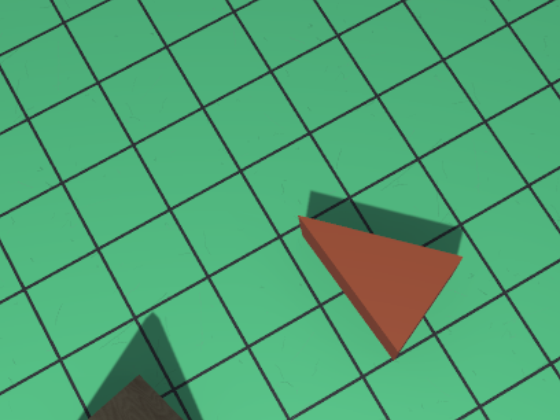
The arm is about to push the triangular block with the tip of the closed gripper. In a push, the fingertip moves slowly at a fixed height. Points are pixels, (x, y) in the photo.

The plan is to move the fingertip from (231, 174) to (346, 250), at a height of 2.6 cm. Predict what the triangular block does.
It slides along with almost no turn.
